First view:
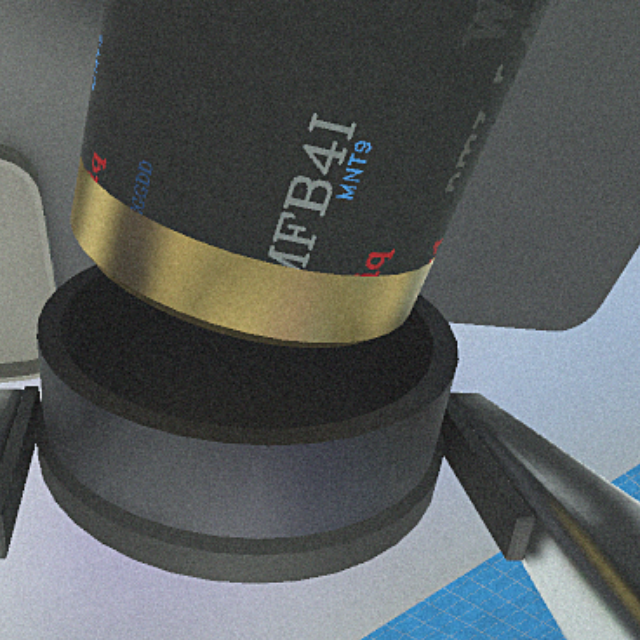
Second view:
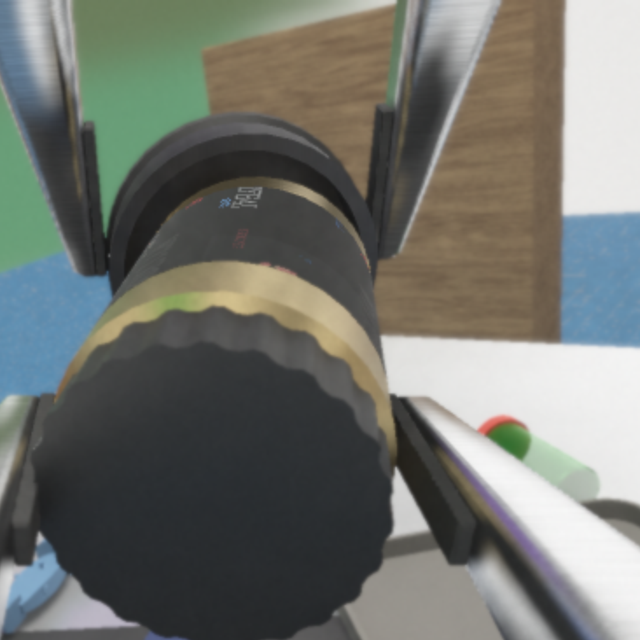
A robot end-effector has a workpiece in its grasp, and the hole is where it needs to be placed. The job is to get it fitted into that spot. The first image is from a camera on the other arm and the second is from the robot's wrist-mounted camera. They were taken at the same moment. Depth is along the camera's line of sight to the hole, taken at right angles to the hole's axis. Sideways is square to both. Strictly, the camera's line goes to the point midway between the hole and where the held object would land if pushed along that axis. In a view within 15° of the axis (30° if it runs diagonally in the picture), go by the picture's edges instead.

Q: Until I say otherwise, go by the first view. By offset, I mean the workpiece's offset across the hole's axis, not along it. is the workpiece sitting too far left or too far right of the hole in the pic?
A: too far left
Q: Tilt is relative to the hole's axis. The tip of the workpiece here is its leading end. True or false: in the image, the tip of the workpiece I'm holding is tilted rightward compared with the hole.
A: False
